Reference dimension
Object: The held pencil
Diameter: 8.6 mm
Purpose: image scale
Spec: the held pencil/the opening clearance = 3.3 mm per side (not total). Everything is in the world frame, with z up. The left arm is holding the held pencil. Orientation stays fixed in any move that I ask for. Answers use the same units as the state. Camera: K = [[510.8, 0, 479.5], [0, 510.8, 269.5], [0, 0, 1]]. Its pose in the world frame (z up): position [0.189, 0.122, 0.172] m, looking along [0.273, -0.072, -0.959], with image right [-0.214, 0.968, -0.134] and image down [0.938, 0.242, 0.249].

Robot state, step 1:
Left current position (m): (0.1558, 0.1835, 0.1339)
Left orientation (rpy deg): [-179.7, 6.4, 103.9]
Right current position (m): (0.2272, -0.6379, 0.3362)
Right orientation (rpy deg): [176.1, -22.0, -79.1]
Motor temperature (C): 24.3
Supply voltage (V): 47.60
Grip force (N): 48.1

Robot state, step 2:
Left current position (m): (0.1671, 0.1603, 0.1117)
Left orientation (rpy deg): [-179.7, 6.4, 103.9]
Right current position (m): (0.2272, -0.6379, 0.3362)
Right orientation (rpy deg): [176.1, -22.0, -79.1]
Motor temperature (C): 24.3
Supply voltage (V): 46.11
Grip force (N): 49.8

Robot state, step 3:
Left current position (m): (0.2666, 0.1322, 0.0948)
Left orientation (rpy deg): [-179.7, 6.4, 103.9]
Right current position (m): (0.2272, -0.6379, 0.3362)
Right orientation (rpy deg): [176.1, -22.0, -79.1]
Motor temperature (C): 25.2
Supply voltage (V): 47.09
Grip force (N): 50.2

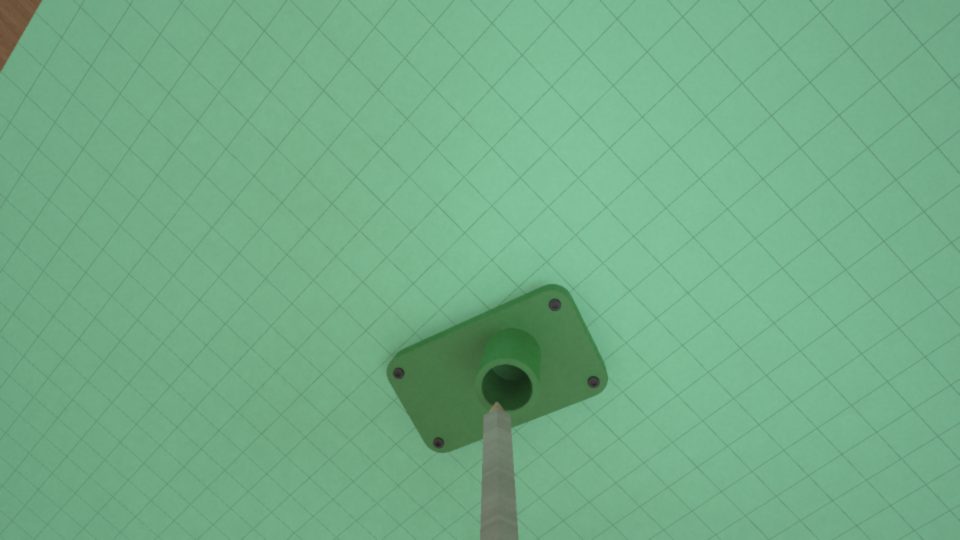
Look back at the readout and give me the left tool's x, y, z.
(0.2666, 0.1322, 0.0948)
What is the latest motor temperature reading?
25.2 C
